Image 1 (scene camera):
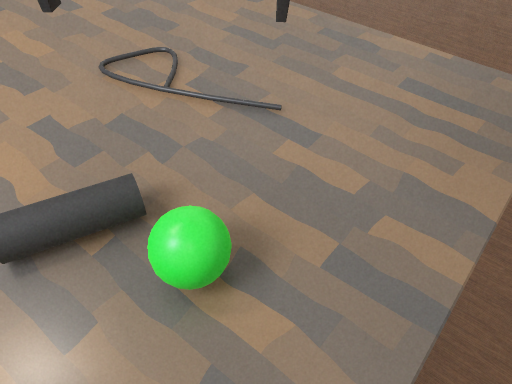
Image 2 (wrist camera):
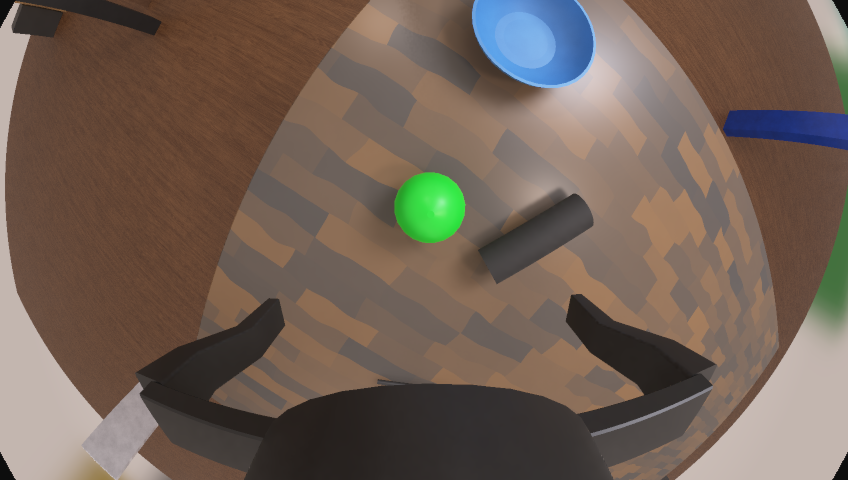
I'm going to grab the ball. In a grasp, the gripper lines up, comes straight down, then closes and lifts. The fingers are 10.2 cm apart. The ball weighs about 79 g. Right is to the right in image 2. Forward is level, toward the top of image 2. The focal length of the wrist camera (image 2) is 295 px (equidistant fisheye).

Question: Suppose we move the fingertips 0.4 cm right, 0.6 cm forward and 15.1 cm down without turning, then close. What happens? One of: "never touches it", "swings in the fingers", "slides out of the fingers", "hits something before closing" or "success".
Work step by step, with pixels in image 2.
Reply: Open fingertips: (366, 214) and (490, 212)
Their height above the table: 5.7 cm
Way in: clear.
The fingers overlap it by 0.6 cm from their tips.
They meet a corner or a slope.
That's too steep for friction to hold.
Answer: slides out of the fingers

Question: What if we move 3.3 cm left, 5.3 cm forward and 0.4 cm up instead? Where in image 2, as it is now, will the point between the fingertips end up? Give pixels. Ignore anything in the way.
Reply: (307, 152)

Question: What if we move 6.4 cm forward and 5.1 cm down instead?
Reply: (424, 127)

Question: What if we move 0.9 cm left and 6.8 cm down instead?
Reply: (407, 252)

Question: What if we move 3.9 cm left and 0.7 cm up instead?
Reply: (304, 323)

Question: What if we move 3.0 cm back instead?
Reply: (425, 382)

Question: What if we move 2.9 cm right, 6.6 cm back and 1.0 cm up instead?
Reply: (492, 450)

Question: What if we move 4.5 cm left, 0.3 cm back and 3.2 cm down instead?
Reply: (323, 283)
